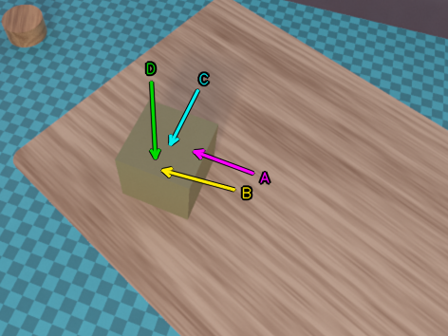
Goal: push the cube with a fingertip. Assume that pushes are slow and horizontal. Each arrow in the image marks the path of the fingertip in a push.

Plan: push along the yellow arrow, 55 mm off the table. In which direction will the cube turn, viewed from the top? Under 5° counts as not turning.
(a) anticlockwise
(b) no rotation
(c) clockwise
c
